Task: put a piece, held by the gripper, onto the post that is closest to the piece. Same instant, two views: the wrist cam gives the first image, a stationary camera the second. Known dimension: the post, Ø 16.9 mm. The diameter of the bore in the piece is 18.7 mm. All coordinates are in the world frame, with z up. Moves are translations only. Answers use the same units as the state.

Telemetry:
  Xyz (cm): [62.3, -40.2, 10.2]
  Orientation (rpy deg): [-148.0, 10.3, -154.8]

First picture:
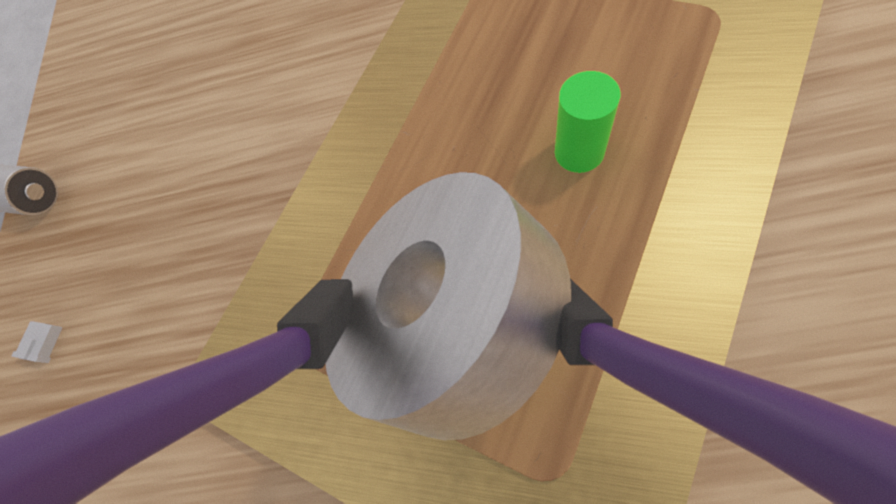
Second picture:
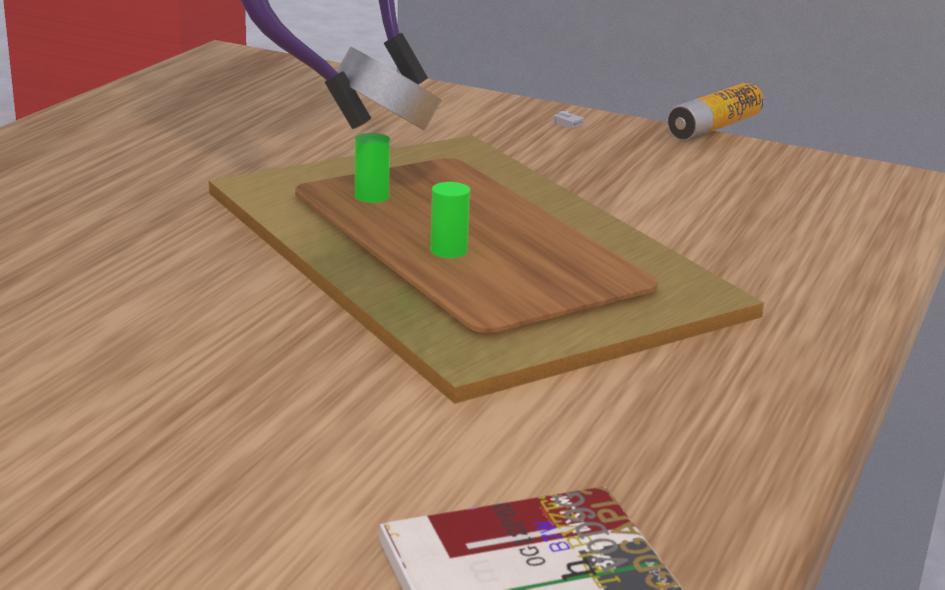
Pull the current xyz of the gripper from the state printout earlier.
[62.3, -40.2, 10.2]
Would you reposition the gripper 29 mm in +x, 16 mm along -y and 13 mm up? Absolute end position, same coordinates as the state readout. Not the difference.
[65.2, -41.8, 11.5]
